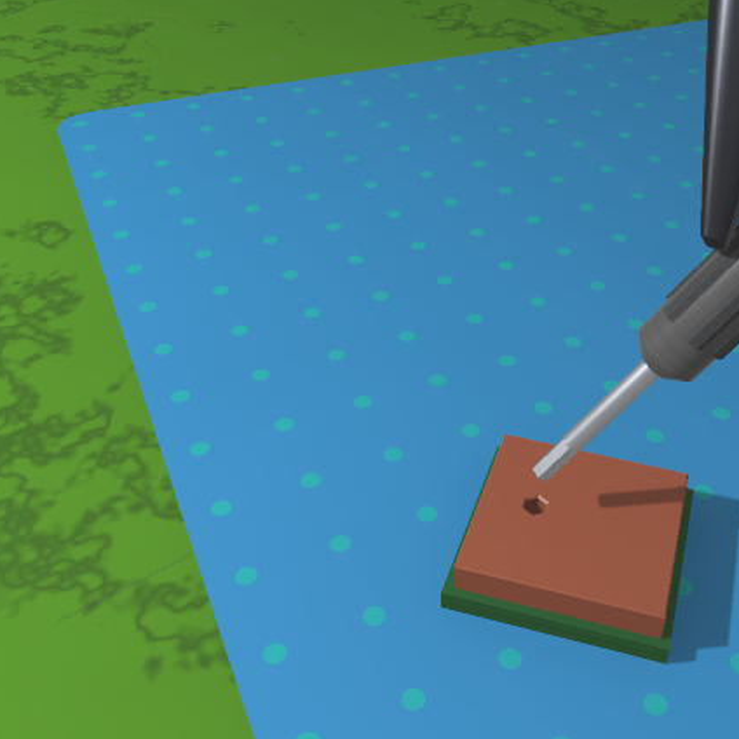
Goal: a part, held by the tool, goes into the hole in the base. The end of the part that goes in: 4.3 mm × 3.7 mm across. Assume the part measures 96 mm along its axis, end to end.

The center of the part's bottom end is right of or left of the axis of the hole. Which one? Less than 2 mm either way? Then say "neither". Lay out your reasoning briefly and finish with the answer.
Tip at (540, 473), hole at (535, 504)
Gap along the axis ≈ 10.3 mm
Pushed straight in, it lands at (536, 508)
Its miss has a component of 1.4 px right
Scale that way ≈ 4.85 px/mm
Offset = 1.4 / 4.85 = 0.3 mm
=> neither

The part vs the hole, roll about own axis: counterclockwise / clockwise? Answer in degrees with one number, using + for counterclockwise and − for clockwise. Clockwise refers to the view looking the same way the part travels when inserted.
-9

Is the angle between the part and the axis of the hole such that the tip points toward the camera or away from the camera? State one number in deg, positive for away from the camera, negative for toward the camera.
-7

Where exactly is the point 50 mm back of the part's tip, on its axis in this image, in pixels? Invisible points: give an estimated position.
(717, 305)

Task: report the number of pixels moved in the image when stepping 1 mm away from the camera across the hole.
3.6

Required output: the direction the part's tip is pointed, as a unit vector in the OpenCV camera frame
[-0.60, 0.64, 0.48]

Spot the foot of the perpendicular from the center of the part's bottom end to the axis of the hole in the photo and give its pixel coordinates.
(539, 470)
